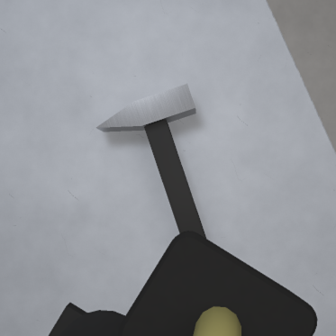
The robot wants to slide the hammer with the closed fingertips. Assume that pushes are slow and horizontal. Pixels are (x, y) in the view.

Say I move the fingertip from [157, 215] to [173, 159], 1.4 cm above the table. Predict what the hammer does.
It slides, and turns counterclockwise by about 25° (seen from above).

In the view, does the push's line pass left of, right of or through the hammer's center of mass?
Right of it

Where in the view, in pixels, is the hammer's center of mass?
[157, 121]

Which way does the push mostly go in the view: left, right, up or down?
up
